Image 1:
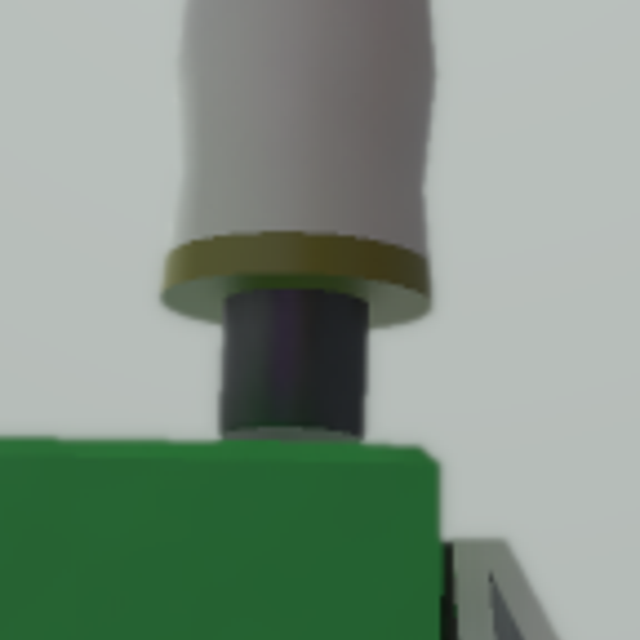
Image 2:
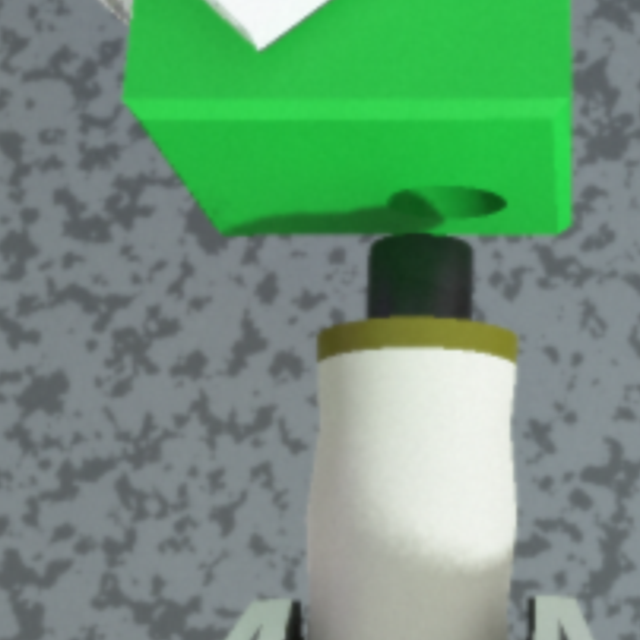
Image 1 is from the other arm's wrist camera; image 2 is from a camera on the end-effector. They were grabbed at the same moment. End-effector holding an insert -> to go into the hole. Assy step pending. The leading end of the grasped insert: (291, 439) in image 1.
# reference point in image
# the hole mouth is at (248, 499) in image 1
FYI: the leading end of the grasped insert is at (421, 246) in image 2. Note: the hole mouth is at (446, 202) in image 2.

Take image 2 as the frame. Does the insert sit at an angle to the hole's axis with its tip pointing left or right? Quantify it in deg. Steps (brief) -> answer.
Tip at (421, 246)
30 mm back along its center line: (409, 586)
If it were straight, that would be at (409, 586)
The difference has a component of 0.0 px right
At about 11.71 px/mm, that's 0.0 / 11.71 = 0.0 mm
Its rear end leans asin(0.0 / 30) = 0° that way
So: 0°
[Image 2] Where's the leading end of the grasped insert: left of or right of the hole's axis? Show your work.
Tip at (421, 246), hole at (446, 202)
Gap along the axis ≈ 3.4 mm
Pushed straight in, it lands at (422, 211)
Its miss has a component of 23.6 px left
Scale that way ≈ 10.84 px/mm
Offset = 23.6 / 10.84 = 2.2 mm
So: Left
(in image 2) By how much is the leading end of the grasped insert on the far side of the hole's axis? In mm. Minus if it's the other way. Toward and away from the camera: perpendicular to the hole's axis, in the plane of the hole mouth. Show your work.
Image 2: tip at (421, 246), hole at (446, 202)
Image 1: tip at (291, 439), hole at (248, 499)
Let g be the gap along the axis, d the offset away from image 2's camera, and s the offset to the right in image 2
s ≈ -2.2 mm
In image 2 it looks 4.1 mm out along the axis: 0.96 g + 0.28 d = 4.1
In image 1 it looks 2.6 mm across the axis (right is positive): 0.99 d + 0.16 s = 2.6
Solving: g = 3.4 mm, d = 3.0 mm
So: 3.0
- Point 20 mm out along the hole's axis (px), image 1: (262, 193)
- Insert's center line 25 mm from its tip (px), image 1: (305, 64)
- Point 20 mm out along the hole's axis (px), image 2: (440, 423)
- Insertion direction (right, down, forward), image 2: [-0.01, -0.92, 0.39]
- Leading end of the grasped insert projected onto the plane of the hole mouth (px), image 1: (289, 494)
